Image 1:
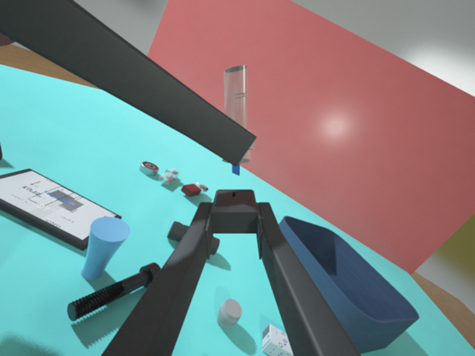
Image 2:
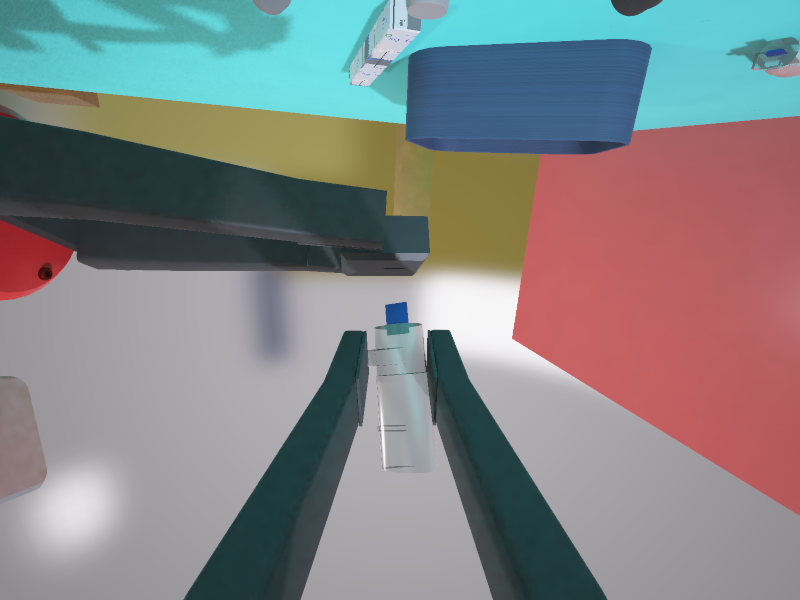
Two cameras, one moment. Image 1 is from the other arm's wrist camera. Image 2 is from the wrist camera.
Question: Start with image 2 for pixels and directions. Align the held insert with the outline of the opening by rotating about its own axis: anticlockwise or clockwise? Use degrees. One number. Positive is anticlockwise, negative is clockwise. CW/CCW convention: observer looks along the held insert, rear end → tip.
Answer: -31
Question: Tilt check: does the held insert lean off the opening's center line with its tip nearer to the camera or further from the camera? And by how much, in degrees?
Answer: 0°
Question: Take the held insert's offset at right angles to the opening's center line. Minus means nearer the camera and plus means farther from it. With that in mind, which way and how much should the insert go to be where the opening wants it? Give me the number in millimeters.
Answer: -2 mm
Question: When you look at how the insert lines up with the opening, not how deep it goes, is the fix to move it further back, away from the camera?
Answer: No
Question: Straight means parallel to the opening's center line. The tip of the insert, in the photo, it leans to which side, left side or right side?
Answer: left
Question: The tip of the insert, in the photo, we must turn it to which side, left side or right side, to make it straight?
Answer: right
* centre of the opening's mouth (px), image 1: (233, 194)
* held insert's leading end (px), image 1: (236, 174)
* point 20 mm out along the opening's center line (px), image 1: (233, 164)
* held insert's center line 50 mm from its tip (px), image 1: (235, 87)
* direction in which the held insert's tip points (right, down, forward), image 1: [0.01, 0.96, 0.28]
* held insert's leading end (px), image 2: (396, 303)
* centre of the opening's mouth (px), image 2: (394, 268)
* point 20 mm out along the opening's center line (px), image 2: (396, 320)
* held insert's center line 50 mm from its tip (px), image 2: (407, 441)
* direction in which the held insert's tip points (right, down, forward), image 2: [-0.08, -0.98, 0.18]
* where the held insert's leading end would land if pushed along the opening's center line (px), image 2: (395, 269)
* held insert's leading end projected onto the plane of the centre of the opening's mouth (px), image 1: (236, 194)
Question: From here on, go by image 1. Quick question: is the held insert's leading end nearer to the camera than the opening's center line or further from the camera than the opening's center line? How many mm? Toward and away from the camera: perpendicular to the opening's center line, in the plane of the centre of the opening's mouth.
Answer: 0 mm
